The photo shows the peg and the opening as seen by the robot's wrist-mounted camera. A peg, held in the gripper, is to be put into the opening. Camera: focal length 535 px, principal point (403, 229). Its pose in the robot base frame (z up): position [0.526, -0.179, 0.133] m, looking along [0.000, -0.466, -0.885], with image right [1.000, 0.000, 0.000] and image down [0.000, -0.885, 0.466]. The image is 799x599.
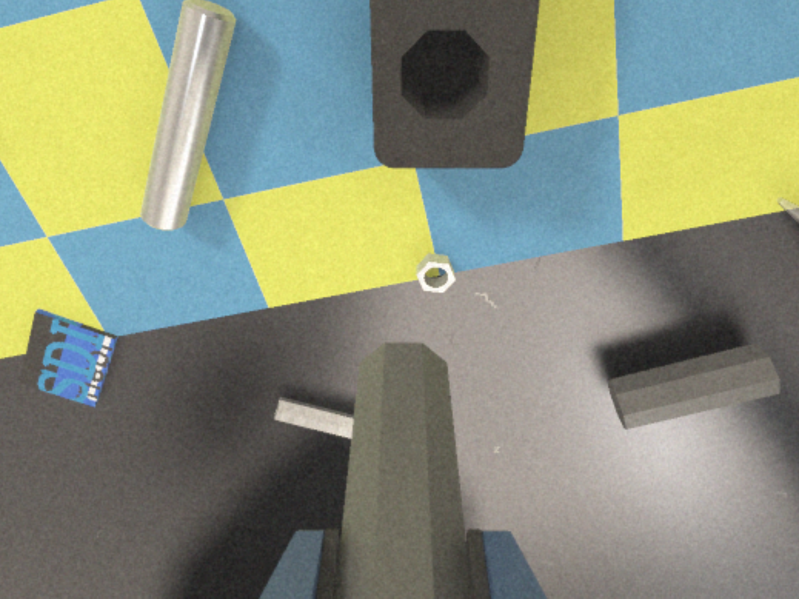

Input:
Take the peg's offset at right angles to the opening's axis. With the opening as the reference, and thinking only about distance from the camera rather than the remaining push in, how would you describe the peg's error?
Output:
Further from the camera than the target
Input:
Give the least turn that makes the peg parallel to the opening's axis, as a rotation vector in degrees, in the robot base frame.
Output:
[0, 0, 0]
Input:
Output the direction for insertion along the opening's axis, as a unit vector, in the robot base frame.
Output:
[0.00, 0.00, -1.00]
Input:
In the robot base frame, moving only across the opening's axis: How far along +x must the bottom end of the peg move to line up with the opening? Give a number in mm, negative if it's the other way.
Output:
8.3
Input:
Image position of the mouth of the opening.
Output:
(444, 76)
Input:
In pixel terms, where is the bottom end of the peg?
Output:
(403, 376)
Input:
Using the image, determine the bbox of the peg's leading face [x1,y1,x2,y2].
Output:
[359, 342, 446, 407]
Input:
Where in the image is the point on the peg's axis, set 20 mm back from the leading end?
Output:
(403, 475)
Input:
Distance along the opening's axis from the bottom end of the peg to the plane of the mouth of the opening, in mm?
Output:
Hard to tell from nearly end-on: roughly 29 to 41 mm. A look from the side would help.
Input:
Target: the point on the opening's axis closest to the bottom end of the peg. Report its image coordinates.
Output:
(463, 134)
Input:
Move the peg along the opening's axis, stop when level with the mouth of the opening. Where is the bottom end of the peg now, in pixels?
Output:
(403, 265)
